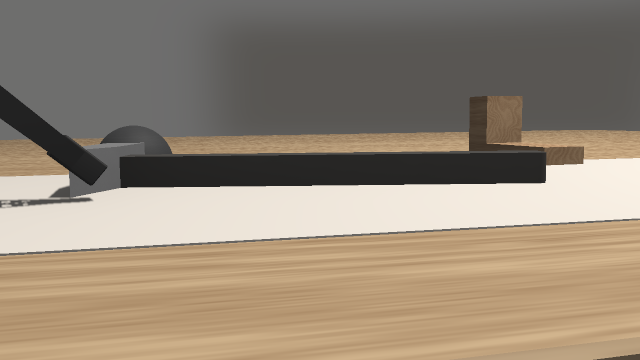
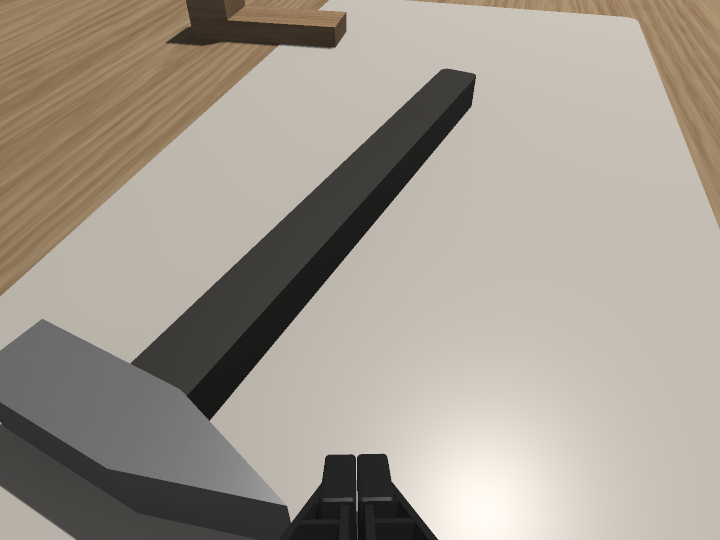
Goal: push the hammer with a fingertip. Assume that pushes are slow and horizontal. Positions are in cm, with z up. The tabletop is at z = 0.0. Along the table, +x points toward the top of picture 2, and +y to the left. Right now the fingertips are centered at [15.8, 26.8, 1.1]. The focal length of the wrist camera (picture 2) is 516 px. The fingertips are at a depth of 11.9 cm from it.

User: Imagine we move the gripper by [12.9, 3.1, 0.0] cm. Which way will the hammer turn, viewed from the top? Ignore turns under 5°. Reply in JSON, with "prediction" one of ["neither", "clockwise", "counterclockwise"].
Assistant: {"prediction": "counterclockwise"}
